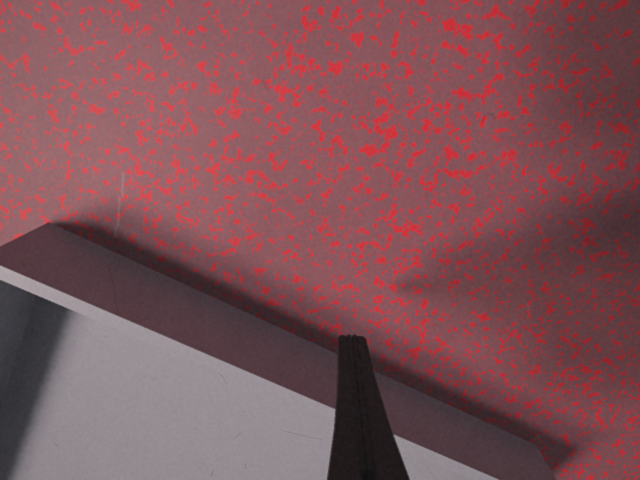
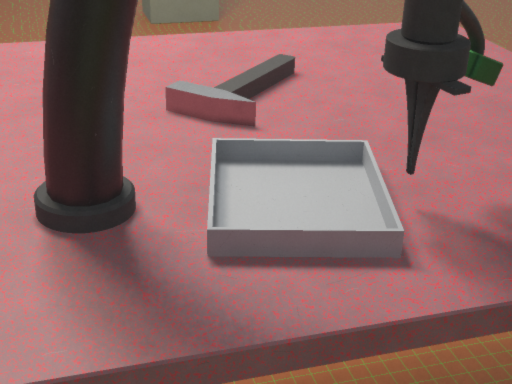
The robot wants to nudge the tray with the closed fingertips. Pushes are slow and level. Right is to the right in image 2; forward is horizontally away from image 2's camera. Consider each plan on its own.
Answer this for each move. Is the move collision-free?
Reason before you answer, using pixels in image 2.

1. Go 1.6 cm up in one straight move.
Path of the gripper's tip: (410, 173) to (412, 158)
Height above the table: 3.1 cm to 4.6 cm
Nothing is in the way.
Answer: Yes.

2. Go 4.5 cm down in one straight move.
Path of the gripper's tip: (410, 173) to (404, 215)
Height above the table: 3.1 cm to -1.4 cm
After 3.2 cm, a finger hits the table at (408, 203).
Answer: No.

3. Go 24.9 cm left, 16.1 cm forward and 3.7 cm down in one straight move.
Path of the gripper's tip: (410, 173) to (163, 136)
Height above the table: 3.1 cm to -0.6 cm
After 14.4 cm, a finger hits the tray at (279, 140).
Answer: No.
